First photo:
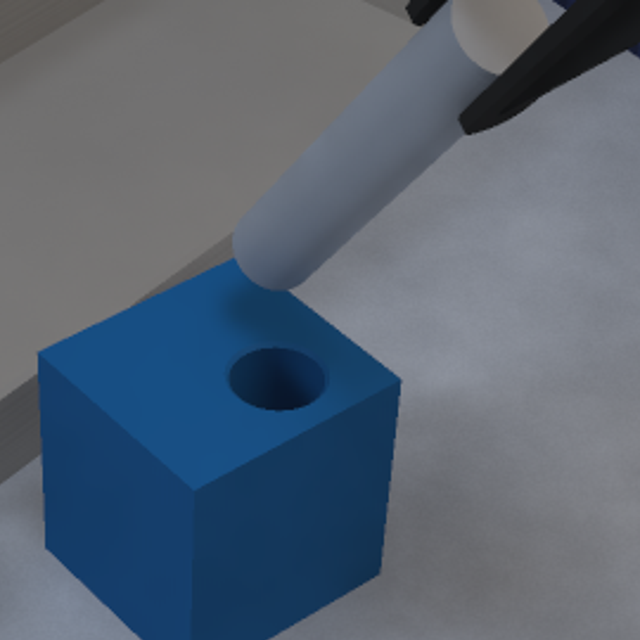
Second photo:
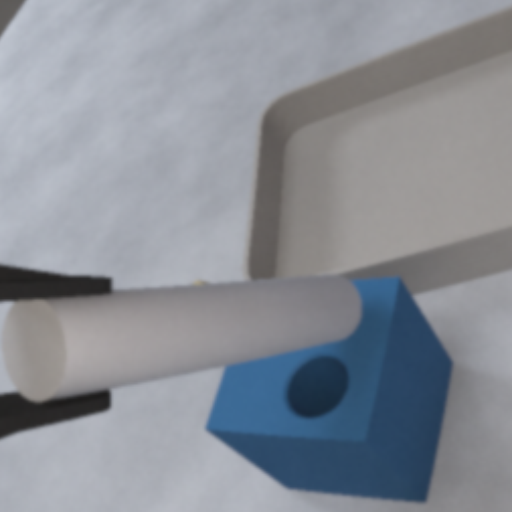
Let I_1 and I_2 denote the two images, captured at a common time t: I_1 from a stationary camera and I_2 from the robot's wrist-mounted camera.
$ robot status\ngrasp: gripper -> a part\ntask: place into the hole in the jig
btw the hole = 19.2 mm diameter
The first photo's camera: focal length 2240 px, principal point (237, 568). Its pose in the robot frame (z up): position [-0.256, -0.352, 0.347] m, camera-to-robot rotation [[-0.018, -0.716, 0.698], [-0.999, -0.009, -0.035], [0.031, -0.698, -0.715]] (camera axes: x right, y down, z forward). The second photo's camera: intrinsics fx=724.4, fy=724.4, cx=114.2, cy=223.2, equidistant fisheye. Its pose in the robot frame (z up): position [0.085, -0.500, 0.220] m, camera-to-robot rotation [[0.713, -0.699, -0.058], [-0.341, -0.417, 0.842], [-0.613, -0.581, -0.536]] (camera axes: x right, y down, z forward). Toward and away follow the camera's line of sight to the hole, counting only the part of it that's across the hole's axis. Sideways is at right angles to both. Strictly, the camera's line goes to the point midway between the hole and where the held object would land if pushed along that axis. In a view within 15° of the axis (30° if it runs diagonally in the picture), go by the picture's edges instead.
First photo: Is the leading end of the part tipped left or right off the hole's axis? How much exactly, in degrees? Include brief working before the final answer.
Leading end at (272, 250)
50 mm back along its center line: (375, 148)
If it were straight, that would be at (283, 31)
The difference has a component of 97.7 px right
At about 5.54 px/mm, that's 97.7 / 5.54 = 17.6 mm
Its top leans asin(17.6 / 50) = 21° that way, so its leading end points left
=> 21 degrees left

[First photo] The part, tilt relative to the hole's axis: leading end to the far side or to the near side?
far side

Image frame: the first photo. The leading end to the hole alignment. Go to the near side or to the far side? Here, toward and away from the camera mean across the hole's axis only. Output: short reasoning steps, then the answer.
The first photo: leading end at (272, 250), hole at (277, 375)
The second photo: leading end at (334, 307), hole at (316, 385)
Let g be the gap along the axis, d the offset away from the first photo's camera, and s the offset to the right in the first photo
s ≈ -2.4 mm
In the first photo it looks 24.6 mm out along the axis: 0.76 g + 0.65 d = 24.6
In the second photo it looks -17.8 mm across the axis (down is positive): -1.0 d + 0.08 s = -17.8
Solving: g = 17.3 mm, d = 17.6 mm
=> near side
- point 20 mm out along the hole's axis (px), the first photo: (281, 296)
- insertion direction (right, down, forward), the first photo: [-0.03, 0.70, 0.72]
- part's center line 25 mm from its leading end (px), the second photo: (282, 315)
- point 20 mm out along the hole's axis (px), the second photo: (284, 352)
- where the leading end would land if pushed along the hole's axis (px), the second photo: (359, 338)
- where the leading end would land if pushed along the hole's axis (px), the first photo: (268, 318)

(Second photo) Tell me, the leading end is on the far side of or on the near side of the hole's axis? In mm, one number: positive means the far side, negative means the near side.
2.1

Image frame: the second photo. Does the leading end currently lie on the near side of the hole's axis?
no
